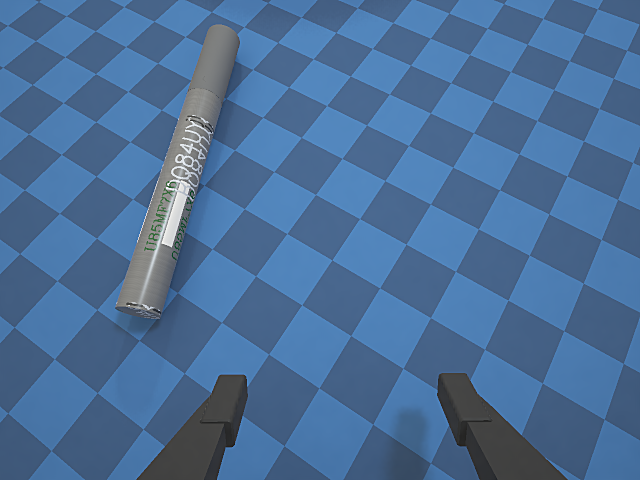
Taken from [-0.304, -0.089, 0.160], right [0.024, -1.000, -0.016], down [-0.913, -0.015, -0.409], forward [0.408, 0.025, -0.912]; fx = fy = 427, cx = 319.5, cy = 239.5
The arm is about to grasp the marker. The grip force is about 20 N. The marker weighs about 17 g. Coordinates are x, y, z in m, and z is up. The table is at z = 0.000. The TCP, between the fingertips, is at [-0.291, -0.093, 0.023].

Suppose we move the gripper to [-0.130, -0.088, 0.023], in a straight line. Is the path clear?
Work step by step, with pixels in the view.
Path of the gripper's tip: [342, 385] to [332, 18]
Height above the table: 0.023 m to 0.023 m
Nothing is in the way.
Answer: Yes
